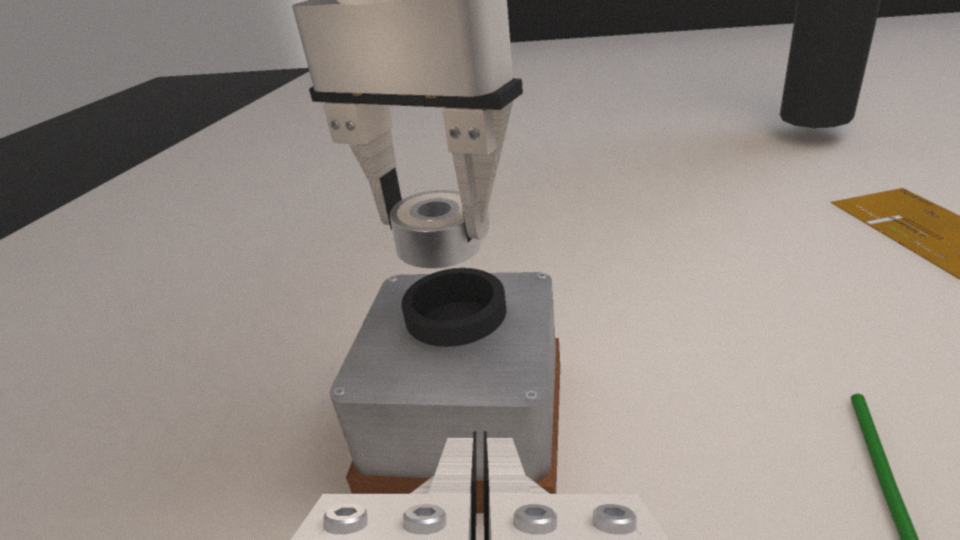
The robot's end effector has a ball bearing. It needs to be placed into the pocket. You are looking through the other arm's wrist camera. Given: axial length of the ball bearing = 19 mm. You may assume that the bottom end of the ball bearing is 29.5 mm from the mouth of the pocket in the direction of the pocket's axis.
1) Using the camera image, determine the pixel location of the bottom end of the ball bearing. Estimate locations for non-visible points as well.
(438, 244)
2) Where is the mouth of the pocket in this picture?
(452, 295)
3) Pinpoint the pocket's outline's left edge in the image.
(411, 302)
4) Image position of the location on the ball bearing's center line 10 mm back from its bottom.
(436, 225)
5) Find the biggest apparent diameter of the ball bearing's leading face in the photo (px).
86
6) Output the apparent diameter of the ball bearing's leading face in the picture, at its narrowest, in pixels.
43
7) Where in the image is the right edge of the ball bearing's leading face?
(480, 239)
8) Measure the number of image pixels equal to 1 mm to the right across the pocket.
2.0
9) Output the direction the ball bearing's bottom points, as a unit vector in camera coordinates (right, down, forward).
[0.06, 0.83, 0.55]
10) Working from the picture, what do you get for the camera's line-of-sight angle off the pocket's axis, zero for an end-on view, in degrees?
56
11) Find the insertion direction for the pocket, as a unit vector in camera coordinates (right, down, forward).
[0.11, 0.84, 0.53]
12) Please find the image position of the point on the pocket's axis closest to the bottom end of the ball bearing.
(443, 243)
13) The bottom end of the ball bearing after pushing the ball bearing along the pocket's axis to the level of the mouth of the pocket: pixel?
(447, 296)
